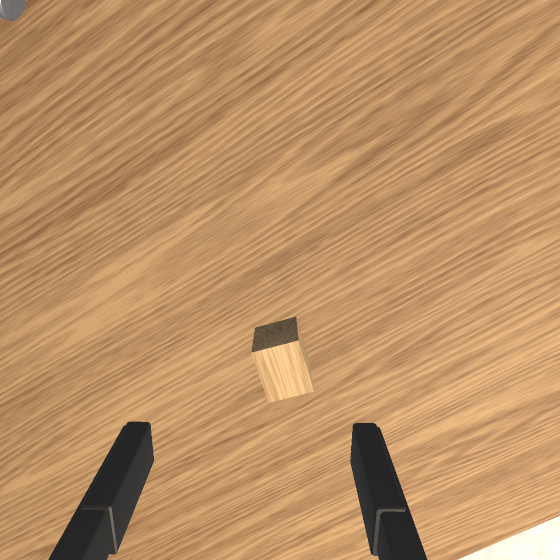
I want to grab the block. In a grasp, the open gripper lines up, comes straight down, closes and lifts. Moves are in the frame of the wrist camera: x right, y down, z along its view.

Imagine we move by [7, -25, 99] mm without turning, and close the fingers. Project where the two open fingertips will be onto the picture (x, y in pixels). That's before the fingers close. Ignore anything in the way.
[211, 341] and [334, 342]

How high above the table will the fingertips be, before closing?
17 mm

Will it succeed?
Yes

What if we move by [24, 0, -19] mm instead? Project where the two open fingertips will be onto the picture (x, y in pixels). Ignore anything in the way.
[204, 462] and [428, 464]

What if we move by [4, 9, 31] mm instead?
[182, 436] and [349, 437]

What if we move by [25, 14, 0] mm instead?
[216, 477] and [414, 478]

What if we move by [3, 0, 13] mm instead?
[169, 430] and [353, 431]

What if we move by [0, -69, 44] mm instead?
[179, 270] and [336, 271]

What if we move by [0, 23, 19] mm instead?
[166, 476] and [343, 477]

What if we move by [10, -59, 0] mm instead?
[178, 291] and [376, 293]
